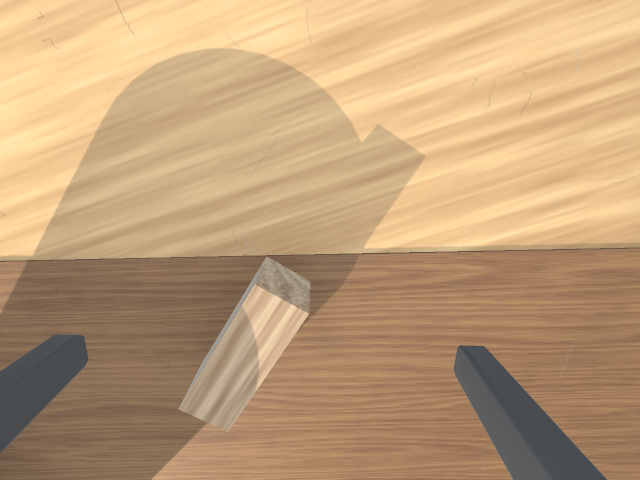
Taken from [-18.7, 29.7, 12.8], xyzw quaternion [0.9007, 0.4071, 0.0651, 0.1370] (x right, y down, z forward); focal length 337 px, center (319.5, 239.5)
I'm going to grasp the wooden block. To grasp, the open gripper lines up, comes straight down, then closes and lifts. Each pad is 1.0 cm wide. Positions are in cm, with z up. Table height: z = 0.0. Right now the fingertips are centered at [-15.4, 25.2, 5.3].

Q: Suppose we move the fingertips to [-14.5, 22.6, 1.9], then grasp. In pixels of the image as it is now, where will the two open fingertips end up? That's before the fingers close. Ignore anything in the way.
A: [122, 347] and [376, 354]

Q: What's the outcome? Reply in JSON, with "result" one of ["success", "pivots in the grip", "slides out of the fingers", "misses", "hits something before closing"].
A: {"result": "success"}
